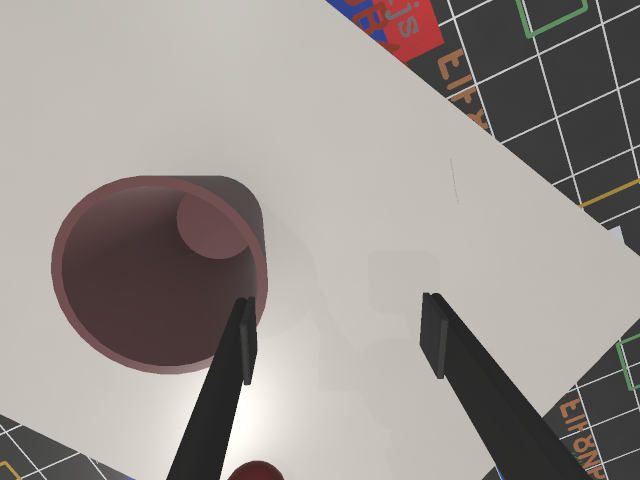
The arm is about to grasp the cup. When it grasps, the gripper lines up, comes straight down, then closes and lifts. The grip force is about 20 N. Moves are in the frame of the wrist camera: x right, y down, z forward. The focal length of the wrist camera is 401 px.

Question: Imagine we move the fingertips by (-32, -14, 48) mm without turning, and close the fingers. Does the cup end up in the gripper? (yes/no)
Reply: yes

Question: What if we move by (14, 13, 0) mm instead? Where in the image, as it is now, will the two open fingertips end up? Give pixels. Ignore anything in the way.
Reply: (302, 366) and (465, 361)

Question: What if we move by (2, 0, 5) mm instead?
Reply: (263, 320) and (422, 316)
